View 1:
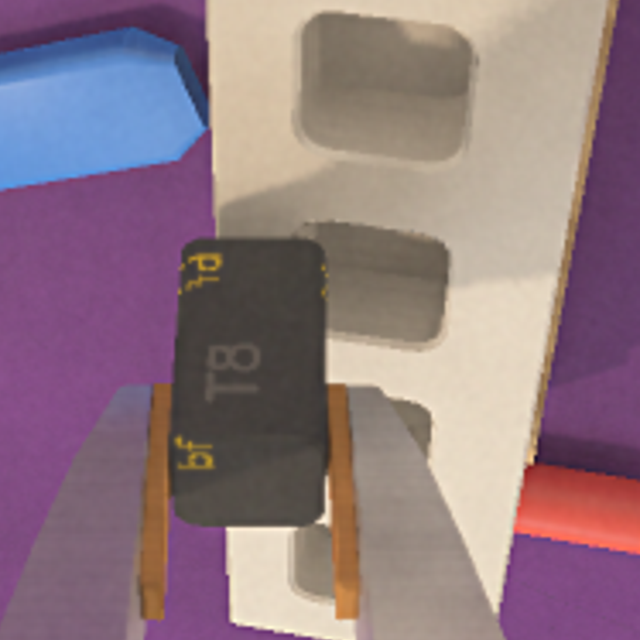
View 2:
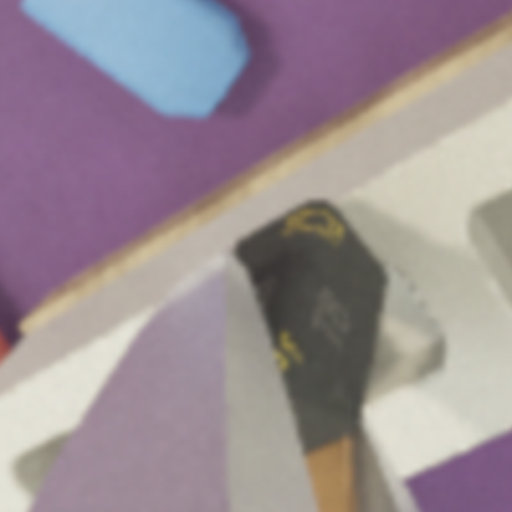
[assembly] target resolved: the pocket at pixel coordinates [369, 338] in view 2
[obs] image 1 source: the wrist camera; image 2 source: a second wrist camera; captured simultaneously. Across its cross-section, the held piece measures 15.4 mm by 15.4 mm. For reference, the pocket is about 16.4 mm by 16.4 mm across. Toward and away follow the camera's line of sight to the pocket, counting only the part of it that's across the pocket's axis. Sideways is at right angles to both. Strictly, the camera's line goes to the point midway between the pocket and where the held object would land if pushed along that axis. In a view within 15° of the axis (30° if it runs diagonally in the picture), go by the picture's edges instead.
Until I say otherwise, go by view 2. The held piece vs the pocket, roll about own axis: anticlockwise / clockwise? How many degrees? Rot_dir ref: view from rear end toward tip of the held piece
Anticlockwise, 0.2°
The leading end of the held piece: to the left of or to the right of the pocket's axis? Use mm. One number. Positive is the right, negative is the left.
-11
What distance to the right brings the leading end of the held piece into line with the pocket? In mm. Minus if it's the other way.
11
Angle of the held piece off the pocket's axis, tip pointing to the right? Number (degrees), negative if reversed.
-7.1
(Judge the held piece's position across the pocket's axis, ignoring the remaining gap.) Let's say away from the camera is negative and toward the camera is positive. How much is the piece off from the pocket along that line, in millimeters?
+7 mm
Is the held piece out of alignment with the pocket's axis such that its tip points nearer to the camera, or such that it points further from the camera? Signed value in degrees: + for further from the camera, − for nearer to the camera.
-9.1
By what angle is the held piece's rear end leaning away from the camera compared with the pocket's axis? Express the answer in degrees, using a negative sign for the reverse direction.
9.1
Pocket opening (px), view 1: (370,287)
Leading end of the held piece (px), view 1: (254,284)
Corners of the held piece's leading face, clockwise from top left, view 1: (184,237), (321,237), (320,327), (191,327)
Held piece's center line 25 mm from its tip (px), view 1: (248,469)
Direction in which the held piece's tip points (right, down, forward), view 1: [0.03, -0.80, 0.60]
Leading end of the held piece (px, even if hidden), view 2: (310,264)
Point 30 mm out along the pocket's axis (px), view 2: (318,462)
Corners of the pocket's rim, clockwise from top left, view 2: (281,314), (388,256), (457,363), (350,415)
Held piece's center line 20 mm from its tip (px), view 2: (281,365)
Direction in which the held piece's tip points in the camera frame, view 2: [0.20, -0.58, 0.79]
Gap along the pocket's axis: 2 mm
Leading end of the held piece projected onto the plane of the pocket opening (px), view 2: (314,258)
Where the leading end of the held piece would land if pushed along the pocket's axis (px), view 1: (258,272)
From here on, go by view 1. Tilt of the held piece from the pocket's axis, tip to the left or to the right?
Left
